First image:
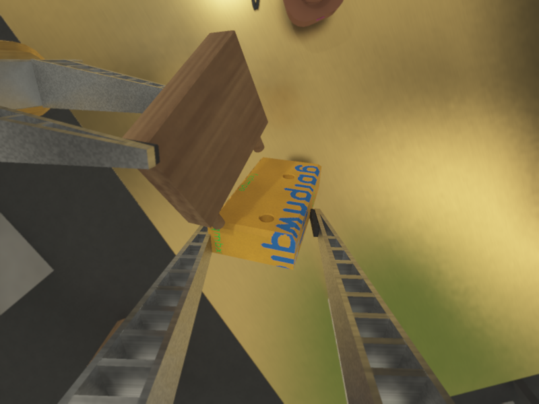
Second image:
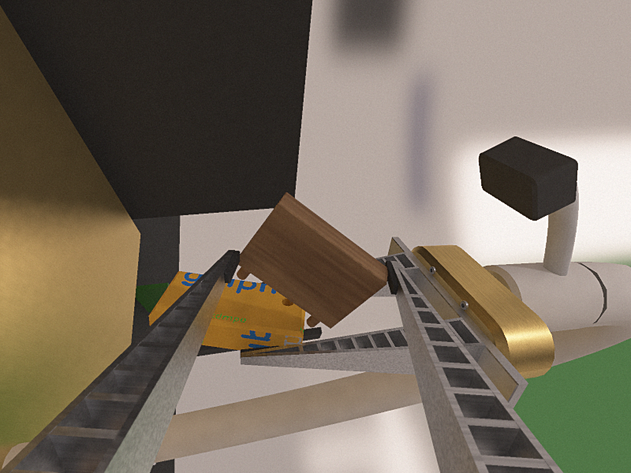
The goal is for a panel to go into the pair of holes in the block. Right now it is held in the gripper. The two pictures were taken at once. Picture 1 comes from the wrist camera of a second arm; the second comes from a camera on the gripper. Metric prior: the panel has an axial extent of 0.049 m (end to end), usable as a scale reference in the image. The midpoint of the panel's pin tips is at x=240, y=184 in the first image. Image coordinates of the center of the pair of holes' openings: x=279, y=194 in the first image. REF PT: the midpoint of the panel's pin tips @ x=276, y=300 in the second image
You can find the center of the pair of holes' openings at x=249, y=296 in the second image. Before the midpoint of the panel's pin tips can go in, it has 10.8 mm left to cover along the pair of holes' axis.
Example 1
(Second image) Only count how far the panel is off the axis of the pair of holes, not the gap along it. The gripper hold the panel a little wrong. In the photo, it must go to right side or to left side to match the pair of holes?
Left side
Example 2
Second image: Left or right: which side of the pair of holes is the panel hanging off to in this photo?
right
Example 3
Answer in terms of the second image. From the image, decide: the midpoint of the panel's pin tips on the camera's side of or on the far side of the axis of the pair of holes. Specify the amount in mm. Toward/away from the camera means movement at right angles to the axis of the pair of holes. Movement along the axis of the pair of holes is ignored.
Camera's side, 14.5 mm
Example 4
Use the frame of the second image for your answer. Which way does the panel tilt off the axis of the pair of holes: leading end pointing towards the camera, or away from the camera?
Away
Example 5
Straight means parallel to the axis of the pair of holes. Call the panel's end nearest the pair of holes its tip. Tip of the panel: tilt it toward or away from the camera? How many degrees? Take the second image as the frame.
Toward, 14°
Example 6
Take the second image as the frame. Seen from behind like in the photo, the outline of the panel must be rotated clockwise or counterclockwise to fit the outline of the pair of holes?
counterclockwise
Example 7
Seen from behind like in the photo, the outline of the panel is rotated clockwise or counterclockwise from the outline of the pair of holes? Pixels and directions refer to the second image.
clockwise
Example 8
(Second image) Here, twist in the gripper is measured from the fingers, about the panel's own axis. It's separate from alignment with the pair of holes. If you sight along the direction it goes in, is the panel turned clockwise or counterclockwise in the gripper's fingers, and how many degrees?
Clockwise, 14 degrees
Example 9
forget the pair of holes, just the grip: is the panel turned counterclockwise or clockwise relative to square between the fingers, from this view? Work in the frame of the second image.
clockwise
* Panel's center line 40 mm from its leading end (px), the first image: x=195, y=105
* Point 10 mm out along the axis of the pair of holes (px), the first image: x=279, y=175
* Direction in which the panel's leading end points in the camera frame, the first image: [0.29, 0.56, 0.78]
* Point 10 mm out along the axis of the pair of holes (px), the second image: x=250, y=280
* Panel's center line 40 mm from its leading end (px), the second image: x=324, y=250
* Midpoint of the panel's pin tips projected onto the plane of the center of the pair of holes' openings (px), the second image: x=273, y=317
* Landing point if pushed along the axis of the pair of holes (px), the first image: x=241, y=206
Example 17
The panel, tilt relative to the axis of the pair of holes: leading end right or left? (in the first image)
Right
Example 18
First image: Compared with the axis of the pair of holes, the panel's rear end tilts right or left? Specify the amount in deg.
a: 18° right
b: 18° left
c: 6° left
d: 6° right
b
